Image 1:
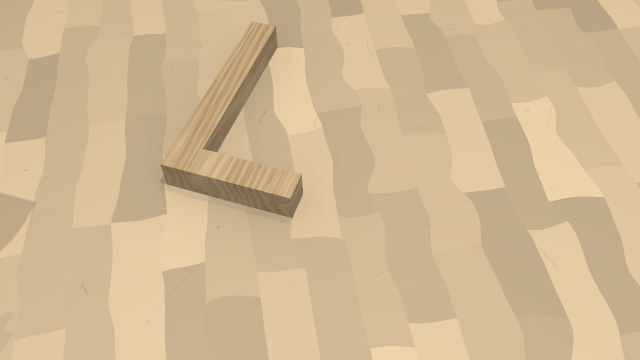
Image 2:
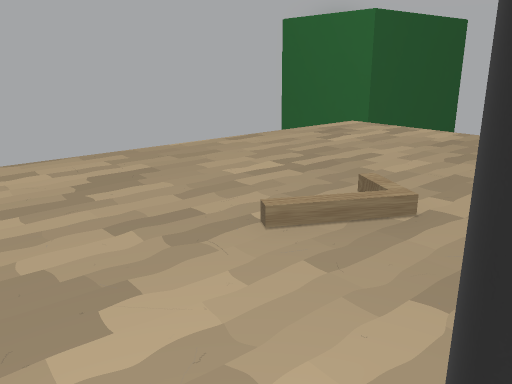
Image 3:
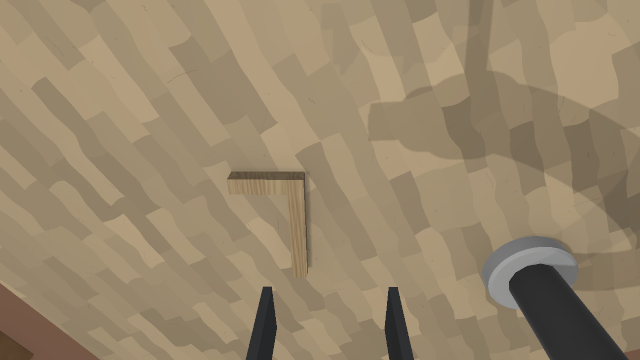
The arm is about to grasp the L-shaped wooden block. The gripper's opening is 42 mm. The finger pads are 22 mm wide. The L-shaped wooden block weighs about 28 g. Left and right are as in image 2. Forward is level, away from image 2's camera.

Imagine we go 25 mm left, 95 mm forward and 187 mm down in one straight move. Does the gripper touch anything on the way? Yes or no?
No
